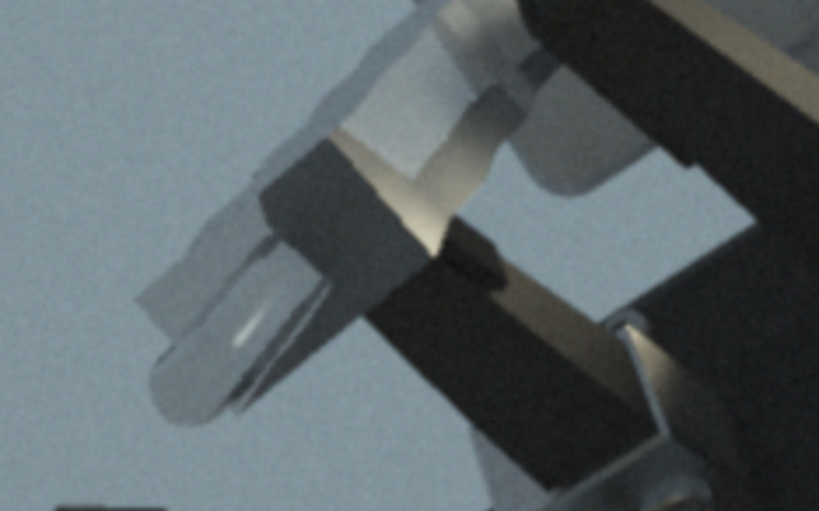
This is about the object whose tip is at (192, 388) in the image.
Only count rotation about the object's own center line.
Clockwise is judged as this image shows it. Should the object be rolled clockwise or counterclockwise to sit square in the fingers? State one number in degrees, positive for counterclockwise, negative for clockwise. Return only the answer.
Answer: -6

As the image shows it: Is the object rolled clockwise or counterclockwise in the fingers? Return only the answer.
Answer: counterclockwise

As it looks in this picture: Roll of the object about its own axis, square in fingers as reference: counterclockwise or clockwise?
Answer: counterclockwise
